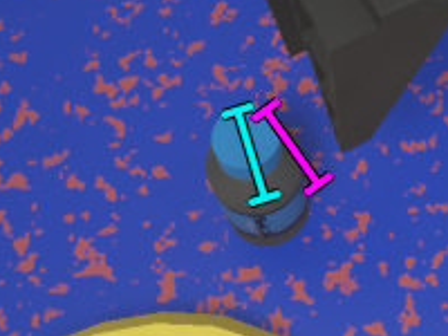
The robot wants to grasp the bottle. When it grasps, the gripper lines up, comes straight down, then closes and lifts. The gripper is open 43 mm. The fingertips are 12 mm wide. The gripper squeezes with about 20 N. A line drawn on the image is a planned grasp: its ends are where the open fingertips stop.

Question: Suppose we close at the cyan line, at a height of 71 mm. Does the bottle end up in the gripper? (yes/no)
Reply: yes
